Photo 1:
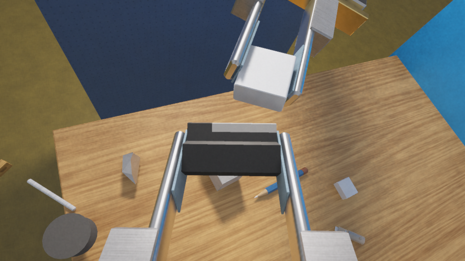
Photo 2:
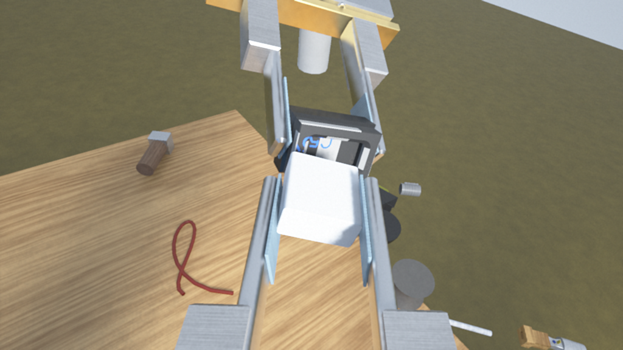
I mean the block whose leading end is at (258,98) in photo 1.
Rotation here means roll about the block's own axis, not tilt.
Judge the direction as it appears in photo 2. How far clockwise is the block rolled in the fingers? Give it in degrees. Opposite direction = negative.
17
